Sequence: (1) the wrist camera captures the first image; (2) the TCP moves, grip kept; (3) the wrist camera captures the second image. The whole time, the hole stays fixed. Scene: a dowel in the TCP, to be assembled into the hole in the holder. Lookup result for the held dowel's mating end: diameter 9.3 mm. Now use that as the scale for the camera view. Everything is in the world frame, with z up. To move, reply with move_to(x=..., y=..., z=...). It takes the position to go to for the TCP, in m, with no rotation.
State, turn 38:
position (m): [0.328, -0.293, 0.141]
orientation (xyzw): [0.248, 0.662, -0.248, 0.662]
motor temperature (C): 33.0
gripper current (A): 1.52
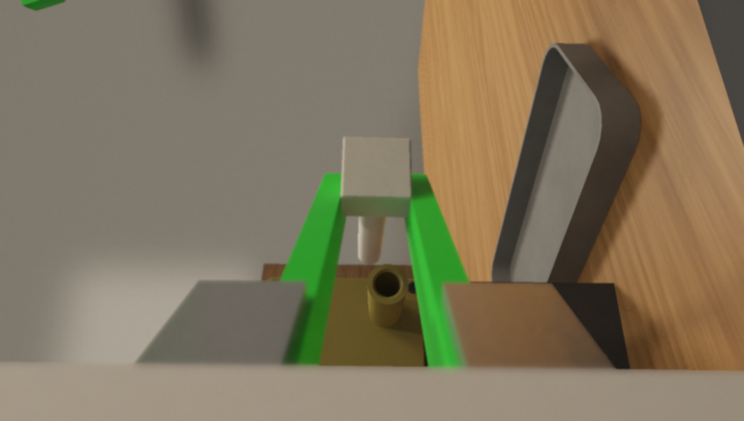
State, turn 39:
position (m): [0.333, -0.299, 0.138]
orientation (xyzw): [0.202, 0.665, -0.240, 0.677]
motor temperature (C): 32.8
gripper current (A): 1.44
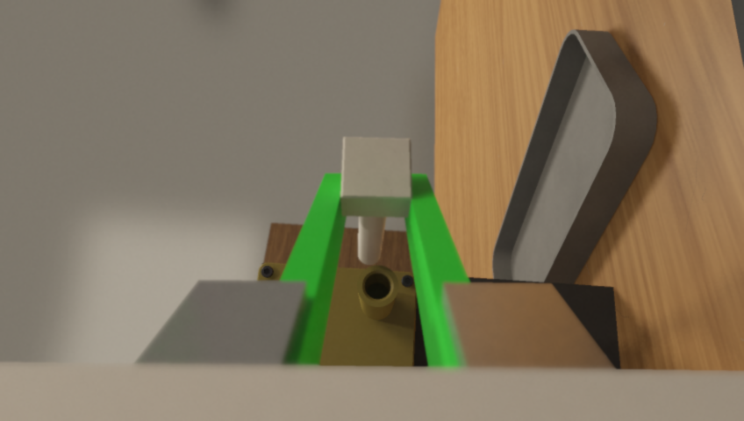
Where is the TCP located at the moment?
[0.333, -0.299, 0.138]
